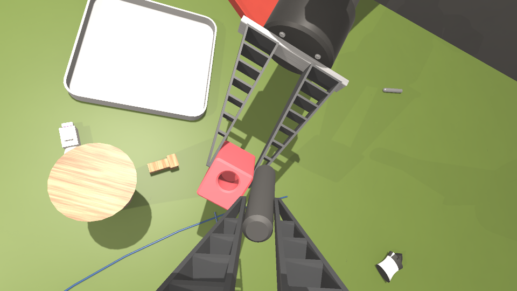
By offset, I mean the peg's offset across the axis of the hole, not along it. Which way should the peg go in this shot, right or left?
It should go left.
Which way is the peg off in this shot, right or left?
It's off to the right.
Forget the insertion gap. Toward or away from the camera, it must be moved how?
Away from the camera
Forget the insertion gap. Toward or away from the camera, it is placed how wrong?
Too much toward the camera
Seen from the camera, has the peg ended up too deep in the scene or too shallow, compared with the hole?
Too shallow
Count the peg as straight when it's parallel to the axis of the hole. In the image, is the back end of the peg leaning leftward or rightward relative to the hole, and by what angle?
Leftward, 3.0°
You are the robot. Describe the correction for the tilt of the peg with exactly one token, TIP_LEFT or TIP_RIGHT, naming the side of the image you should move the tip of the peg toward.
TIP_LEFT
